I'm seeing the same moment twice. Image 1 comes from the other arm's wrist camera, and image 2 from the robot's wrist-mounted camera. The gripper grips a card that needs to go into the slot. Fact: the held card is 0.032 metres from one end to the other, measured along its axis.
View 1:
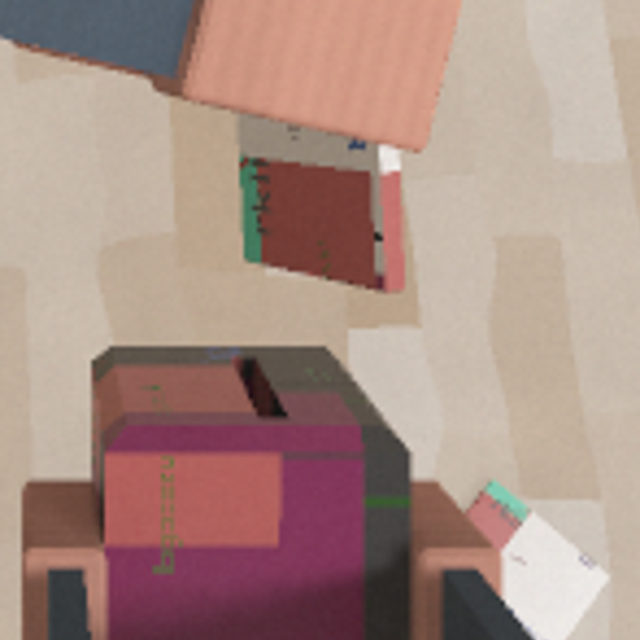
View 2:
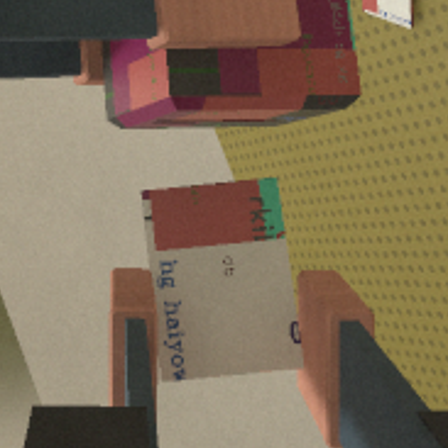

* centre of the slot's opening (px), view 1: (257, 385)
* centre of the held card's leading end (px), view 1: (319, 275)
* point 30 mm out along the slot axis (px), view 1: (258, 68)
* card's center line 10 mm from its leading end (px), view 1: (314, 169)
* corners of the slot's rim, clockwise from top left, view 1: (229, 357), (255, 357), (289, 418), (259, 418)
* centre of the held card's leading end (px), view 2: (208, 184)
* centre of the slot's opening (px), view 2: (218, 120)
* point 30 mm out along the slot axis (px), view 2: (234, 299)
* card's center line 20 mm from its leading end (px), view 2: (223, 301)
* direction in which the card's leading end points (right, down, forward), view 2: [-0.09, -0.96, 0.28]
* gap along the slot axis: 10.5 mm
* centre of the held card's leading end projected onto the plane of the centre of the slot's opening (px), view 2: (203, 125)
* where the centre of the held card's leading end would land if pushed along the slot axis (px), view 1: (319, 385)

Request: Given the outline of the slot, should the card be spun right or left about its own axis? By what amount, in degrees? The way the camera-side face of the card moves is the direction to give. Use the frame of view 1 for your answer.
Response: 25° left

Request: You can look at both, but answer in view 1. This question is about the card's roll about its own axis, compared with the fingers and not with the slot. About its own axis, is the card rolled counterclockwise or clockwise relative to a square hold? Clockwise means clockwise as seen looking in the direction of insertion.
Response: counterclockwise

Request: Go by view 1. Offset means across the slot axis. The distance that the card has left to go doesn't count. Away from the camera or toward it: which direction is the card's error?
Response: Away from the camera.

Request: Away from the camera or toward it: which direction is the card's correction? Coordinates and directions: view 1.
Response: Toward the camera.

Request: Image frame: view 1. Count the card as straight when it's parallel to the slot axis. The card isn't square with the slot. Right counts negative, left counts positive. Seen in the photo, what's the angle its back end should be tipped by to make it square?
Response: -3°

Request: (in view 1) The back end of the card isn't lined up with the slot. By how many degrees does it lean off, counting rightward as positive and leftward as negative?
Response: -3°

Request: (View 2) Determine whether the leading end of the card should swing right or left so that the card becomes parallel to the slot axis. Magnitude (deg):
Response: 2° right
